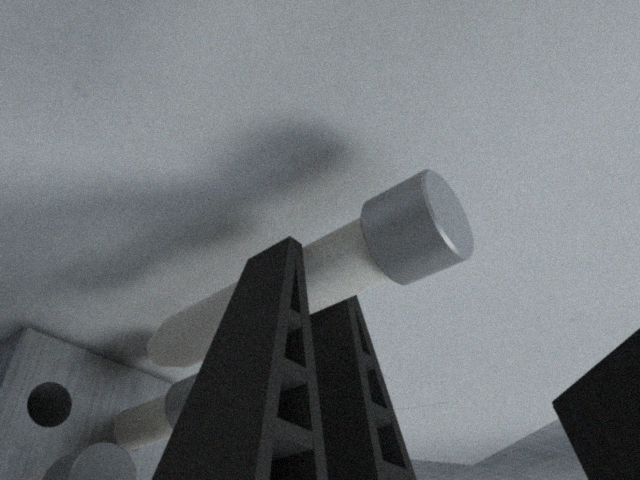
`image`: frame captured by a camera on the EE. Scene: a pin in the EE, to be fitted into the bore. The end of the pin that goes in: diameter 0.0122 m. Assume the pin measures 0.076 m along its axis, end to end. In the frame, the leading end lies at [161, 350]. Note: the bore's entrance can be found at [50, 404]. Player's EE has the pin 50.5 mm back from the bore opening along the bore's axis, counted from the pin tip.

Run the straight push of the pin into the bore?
Yes. It's lined up and straight, so slide it straight in.
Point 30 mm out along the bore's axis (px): [111, 374]
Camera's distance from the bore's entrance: 17.4 cm
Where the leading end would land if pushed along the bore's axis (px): [50, 404]
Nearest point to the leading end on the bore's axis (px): [161, 350]
